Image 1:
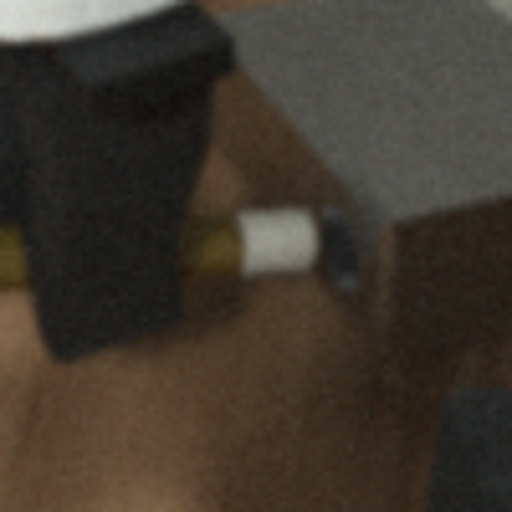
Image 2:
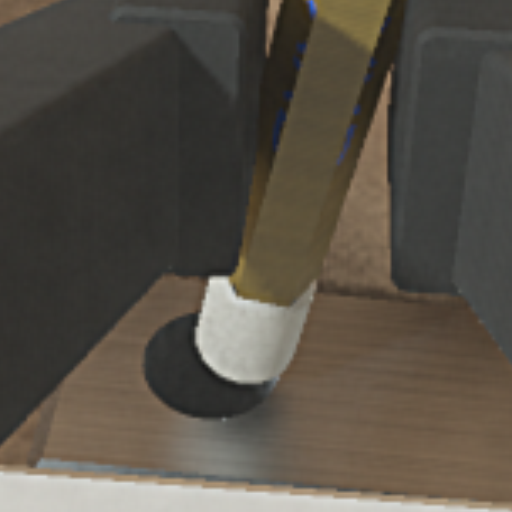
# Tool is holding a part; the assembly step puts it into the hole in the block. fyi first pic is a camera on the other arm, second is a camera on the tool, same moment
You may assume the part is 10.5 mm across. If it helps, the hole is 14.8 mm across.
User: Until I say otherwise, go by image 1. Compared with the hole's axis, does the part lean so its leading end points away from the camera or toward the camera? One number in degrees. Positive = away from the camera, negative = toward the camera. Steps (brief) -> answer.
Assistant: If it were straight, the part would be seen about 70° from end-on
It's seen about 70° from end-on
Its tail end leans 70 - 70 = 0°
So: 0
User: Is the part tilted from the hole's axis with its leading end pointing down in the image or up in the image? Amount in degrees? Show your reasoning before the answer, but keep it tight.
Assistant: Leading end at (308, 239)
20 mm back along its center line: (196, 246)
If it were straight, that would be at (200, 265)
The difference has a component of 18.7 px up in the image
At about 5.95 px/mm, that's 18.7 / 5.95 = 3.1 mm
Its tail end leans asin(3.1 / 20) = 9° that way, so its leading end points down in the image
So: Down, 9°
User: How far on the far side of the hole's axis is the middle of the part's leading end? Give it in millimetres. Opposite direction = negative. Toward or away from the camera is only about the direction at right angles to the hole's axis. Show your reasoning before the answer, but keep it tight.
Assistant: Image 1: leading end at (308, 239), hole at (339, 248)
Image 2: leading end at (244, 344), hole at (211, 362)
Let g be the gap along the axis, d the offset away from image 1's camera, and s the offset downward in image 1
s ≈ -2.7 mm
In image 1 it looks 4.7 mm out along the axis: 0.93 g + 0.36 d = 4.7
In image 2 it looks 3.3 mm across the axis (right is positive): 0.81 d - 0.59 s = 3.3
Solving: g = 4.2 mm, d = 2.1 mm
So: +2.1
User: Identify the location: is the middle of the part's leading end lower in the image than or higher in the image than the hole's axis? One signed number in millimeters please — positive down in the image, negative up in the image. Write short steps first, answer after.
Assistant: Leading end at (308, 239), hole at (339, 248)
Gap along the axis ≈ 4.3 mm
Pushed straight in, it lands at (331, 234)
Its miss has a component of 15.8 px up in the image
Scale that way ≈ 5.84 px/mm
Offset = 15.8 / 5.84 = 2.7 mm
So: -2.7
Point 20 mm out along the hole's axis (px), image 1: (231, 274)
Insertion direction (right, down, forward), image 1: [0.95, -0.25, 0.18]
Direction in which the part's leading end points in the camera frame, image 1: [0.98, -0.09, 0.19]
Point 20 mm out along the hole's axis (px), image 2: (226, 221)
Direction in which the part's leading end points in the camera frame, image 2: [-0.22, 0.79, 0.57]
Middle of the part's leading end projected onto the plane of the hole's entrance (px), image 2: (240, 372)
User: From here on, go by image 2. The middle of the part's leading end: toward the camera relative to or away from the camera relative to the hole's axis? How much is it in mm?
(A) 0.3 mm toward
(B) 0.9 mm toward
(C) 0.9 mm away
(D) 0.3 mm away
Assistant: B
